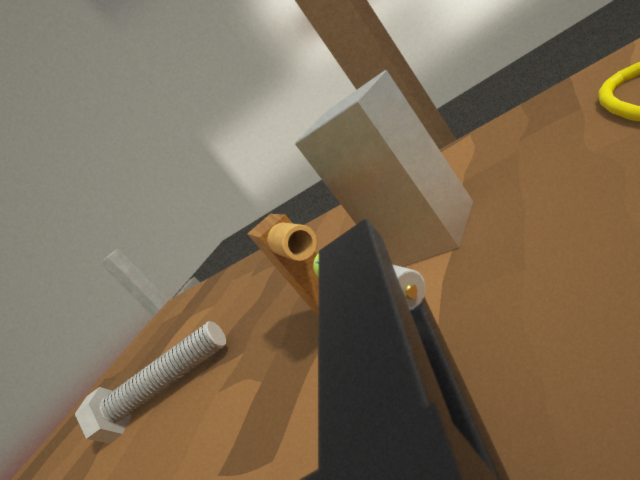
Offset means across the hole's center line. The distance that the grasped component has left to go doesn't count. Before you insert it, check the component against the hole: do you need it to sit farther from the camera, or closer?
Farther
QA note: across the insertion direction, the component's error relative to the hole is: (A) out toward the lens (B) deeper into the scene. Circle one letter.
A
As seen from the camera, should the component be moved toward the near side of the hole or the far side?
far
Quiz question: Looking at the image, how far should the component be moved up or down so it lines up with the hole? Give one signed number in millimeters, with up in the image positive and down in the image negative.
+4.9 mm
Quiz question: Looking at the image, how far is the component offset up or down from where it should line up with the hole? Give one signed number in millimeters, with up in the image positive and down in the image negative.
-4.9 mm
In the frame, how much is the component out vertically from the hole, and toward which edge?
4.9 mm, toward the bottom edge
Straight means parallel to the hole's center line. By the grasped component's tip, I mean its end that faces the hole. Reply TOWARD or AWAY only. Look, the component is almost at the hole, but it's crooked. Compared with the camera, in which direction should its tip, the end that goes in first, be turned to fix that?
AWAY
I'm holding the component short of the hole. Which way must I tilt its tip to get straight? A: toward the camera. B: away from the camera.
B
